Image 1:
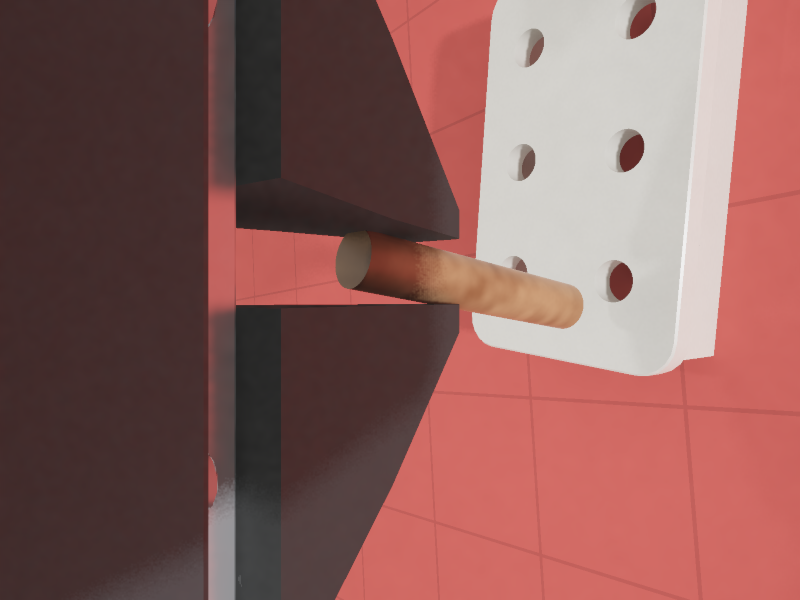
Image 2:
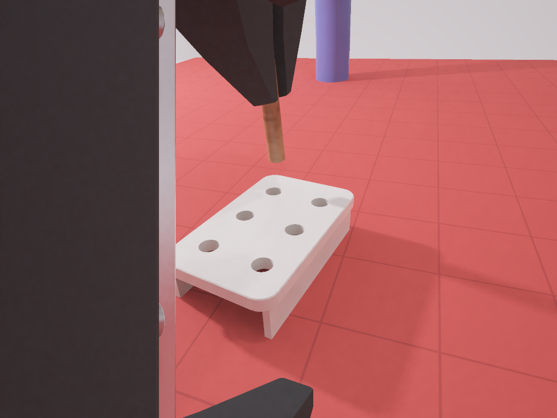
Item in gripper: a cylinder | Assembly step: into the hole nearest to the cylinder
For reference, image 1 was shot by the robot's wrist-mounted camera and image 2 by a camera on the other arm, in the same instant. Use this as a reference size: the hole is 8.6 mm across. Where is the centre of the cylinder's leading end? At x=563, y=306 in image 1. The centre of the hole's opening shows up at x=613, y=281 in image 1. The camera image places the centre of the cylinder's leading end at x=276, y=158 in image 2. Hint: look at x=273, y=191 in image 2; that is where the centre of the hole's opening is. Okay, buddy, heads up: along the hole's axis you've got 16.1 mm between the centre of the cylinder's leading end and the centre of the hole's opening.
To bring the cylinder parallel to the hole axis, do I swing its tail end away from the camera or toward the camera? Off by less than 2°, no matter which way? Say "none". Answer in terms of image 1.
none

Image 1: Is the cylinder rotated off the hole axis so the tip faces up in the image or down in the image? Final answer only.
down

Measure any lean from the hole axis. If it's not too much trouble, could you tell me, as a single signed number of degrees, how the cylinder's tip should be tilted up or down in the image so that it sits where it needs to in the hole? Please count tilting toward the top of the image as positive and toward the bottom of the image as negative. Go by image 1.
+8°

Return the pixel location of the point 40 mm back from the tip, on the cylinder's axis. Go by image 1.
x=396, y=267

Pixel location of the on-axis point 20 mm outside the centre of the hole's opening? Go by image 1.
x=552, y=279

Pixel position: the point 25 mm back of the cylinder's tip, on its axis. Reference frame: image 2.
x=271, y=111

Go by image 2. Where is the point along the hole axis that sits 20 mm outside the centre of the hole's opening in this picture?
x=271, y=155

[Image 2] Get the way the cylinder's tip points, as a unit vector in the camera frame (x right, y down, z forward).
[0.11, 0.78, 0.62]

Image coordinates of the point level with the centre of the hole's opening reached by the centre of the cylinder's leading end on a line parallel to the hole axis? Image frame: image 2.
x=278, y=187

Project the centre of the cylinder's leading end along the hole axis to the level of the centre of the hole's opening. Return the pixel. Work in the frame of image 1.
x=611, y=305

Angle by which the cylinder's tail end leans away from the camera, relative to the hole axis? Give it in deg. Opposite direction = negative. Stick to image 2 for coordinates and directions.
-7

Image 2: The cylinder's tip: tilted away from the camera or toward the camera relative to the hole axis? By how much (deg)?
away, 7°
